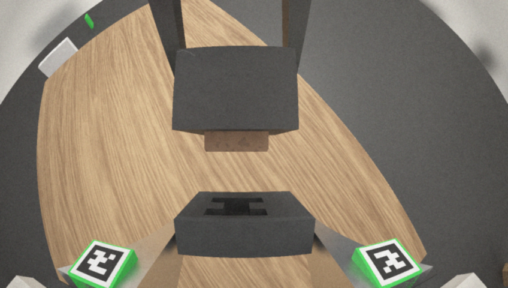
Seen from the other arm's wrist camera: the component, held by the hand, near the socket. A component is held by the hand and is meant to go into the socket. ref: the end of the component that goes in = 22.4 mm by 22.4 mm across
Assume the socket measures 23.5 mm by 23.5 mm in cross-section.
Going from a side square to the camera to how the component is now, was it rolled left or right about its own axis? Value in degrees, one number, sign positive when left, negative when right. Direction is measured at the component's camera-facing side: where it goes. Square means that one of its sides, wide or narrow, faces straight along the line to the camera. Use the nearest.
+2
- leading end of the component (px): (237, 150)
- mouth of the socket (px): (236, 205)
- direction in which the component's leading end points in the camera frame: [0.00, 1.00, 0.03]
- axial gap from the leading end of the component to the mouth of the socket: 22.9 mm
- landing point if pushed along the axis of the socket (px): (237, 205)
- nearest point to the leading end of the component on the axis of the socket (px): (235, 150)
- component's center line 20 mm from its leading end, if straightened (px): (237, 101)
